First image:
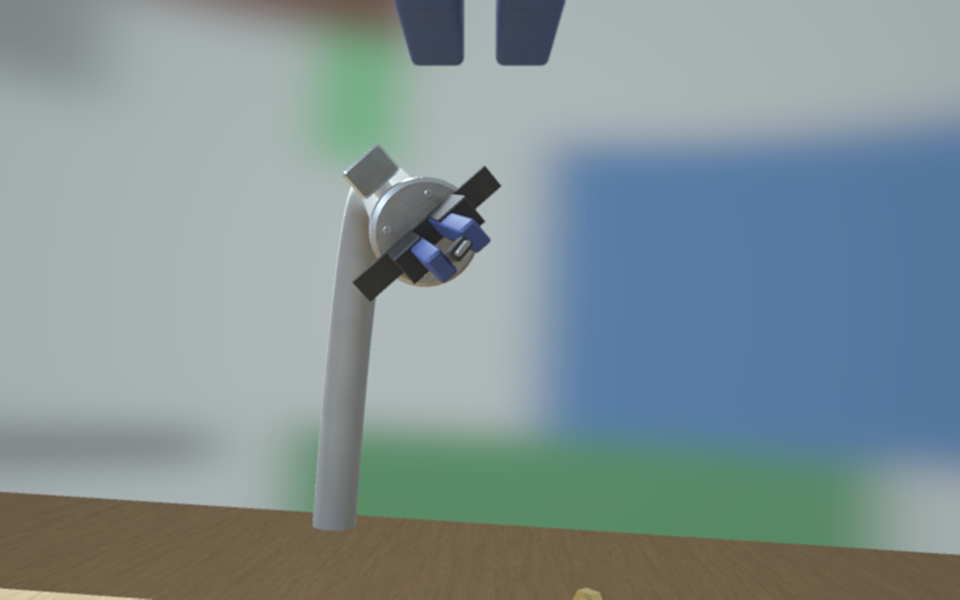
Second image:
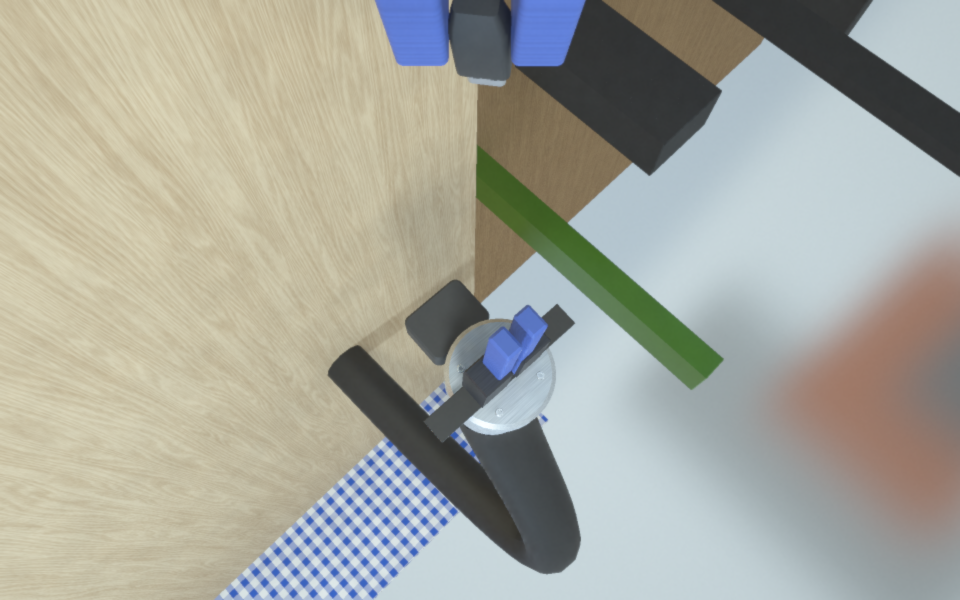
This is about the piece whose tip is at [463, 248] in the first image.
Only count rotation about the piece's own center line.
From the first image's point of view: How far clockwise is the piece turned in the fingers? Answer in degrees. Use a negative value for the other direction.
-9
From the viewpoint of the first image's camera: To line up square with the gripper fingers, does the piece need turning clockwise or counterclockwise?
Clockwise
